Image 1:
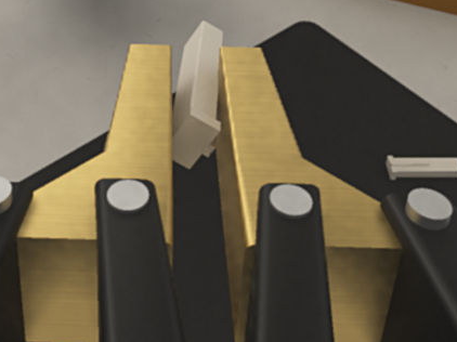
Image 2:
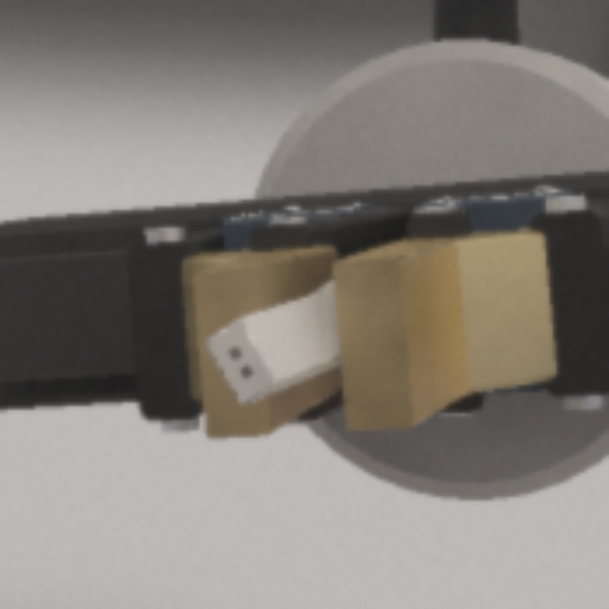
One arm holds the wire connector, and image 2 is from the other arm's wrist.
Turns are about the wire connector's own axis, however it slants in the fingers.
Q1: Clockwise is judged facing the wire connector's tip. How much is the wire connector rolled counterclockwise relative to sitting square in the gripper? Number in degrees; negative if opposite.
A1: 28.7

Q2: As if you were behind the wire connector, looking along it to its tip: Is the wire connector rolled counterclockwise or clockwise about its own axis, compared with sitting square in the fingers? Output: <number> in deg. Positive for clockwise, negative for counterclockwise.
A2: 28.7
